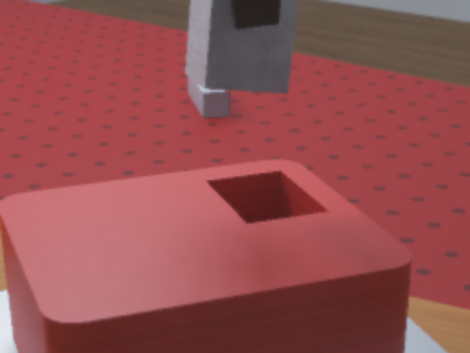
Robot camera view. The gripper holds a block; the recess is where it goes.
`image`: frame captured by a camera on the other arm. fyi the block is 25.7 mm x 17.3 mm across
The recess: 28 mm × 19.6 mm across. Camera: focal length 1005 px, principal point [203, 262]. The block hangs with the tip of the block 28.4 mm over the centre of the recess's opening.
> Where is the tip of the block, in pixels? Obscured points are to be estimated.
[234, 83]
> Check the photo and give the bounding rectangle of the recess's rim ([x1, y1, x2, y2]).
[205, 170, 329, 224]
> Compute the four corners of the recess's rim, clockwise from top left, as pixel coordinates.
[205, 180], [280, 170], [329, 211], [247, 224]
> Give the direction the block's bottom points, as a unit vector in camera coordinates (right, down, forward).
[-0.08, 0.95, 0.29]
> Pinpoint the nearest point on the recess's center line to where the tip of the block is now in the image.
[266, 75]
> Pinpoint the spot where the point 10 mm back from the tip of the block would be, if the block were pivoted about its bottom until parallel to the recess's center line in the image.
[234, 37]
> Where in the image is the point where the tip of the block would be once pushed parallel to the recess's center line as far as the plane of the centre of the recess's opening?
[234, 206]
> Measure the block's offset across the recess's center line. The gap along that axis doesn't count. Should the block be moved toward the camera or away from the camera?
away from the camera
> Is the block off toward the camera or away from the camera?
toward the camera
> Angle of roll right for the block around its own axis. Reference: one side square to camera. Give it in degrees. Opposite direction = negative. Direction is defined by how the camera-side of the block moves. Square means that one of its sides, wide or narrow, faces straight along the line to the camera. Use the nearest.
12
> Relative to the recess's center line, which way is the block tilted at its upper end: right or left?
right
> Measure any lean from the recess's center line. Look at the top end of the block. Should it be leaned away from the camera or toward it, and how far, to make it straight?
Toward the camera, 9 degrees
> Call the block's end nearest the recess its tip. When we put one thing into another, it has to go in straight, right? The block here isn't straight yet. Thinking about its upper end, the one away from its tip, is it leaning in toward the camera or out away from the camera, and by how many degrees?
Out away from the camera, 9 degrees.
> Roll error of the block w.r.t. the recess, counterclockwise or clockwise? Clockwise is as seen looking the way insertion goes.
clockwise
